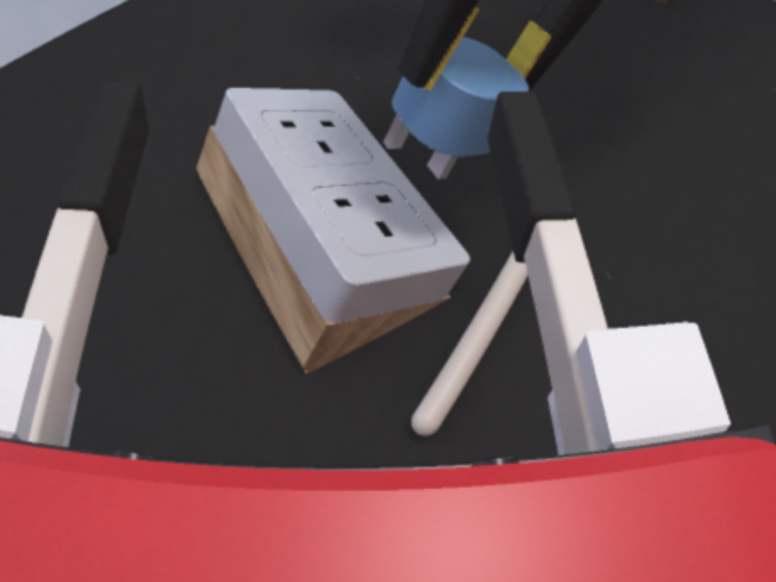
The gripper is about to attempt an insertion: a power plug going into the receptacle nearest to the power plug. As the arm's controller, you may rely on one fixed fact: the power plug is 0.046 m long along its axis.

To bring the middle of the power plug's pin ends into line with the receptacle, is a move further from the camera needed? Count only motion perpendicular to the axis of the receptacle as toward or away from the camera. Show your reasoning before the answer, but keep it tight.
Tip at (425, 159), receptacle at (375, 216)
Gap along the axis ≈ 32.3 mm
Pushed straight in, it lands at (393, 219)
Its miss has a component of 6.2 px further from the camera
Scale that way ≈ 1.38 px/mm
Offset = 6.2 / 1.38 = 4.5 mm
=> no
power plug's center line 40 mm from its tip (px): (468, 77)
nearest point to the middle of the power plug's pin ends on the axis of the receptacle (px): (407, 156)
